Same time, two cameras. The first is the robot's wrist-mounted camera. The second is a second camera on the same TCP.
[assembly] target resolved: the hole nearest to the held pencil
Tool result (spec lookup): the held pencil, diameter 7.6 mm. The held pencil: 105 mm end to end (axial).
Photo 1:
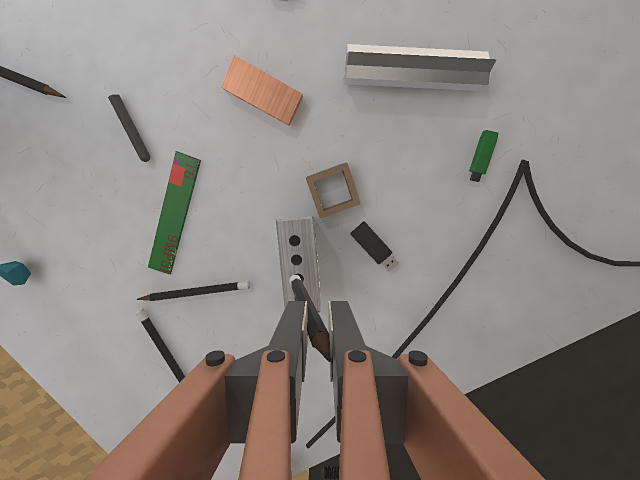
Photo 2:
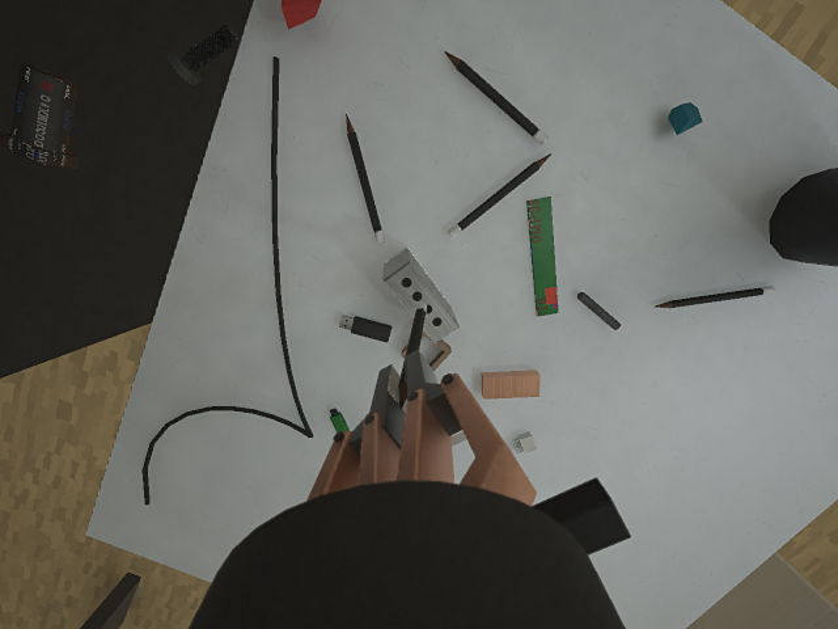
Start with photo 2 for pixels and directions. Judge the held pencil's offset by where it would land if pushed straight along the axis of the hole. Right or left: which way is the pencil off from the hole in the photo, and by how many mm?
Right, 2 mm
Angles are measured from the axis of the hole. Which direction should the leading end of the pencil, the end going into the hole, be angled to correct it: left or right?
left
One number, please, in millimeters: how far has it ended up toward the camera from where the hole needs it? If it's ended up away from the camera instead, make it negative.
-2 mm
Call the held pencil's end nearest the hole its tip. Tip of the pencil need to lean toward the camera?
No
